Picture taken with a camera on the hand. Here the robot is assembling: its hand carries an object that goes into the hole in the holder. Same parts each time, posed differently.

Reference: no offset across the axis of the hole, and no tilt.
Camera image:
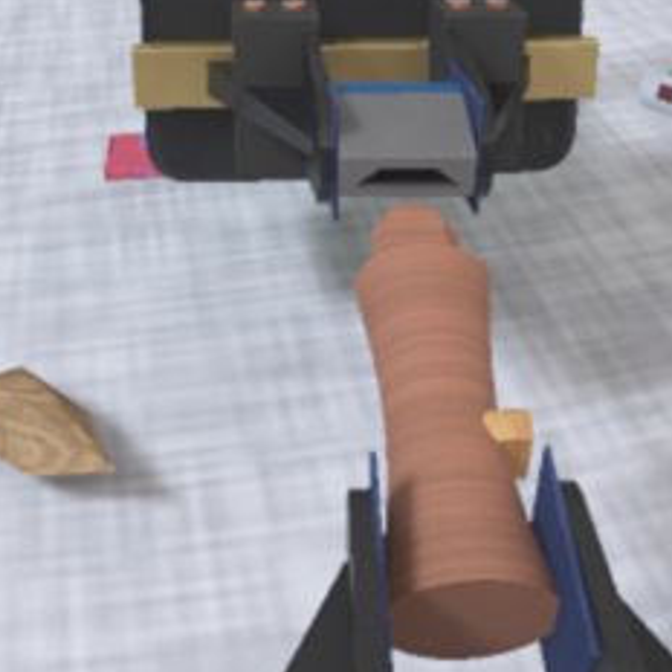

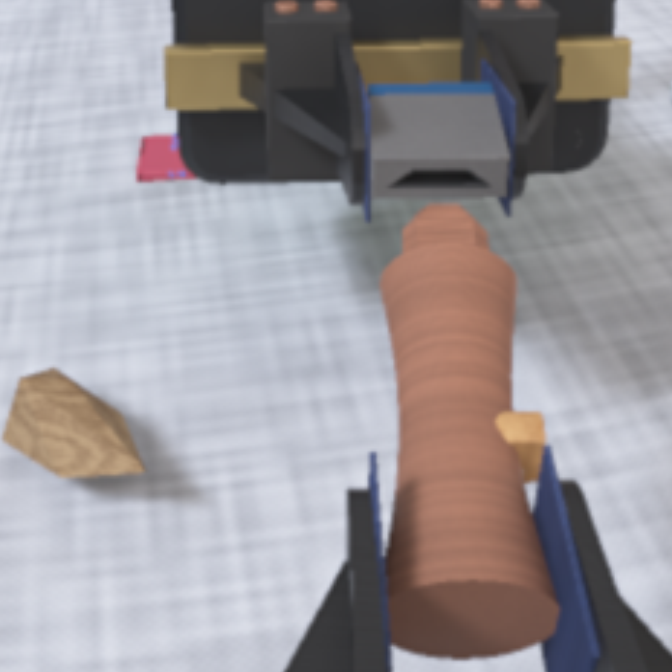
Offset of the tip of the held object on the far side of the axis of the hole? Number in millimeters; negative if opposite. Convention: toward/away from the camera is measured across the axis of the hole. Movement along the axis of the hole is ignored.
0.2

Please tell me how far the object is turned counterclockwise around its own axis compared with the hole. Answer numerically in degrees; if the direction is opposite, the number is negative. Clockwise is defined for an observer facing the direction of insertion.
-1
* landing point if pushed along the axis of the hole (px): (440,179)
